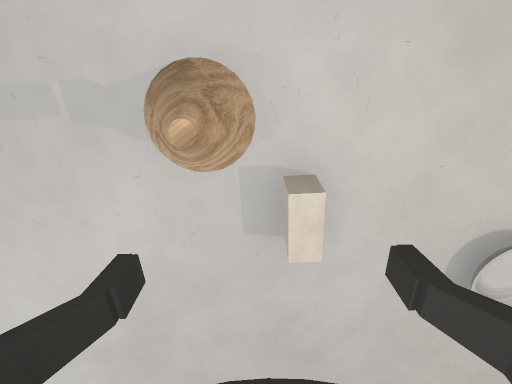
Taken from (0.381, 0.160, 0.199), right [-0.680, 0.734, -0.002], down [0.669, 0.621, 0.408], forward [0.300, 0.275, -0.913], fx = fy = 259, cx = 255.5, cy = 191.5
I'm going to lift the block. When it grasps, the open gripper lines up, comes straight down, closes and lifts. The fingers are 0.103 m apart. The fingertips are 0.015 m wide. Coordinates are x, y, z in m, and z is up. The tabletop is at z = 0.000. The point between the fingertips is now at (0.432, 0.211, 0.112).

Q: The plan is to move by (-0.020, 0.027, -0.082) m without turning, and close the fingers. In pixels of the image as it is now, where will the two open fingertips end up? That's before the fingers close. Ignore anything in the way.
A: (235, 194) and (379, 189)

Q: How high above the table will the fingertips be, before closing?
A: 0.030 m

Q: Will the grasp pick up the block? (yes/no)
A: yes
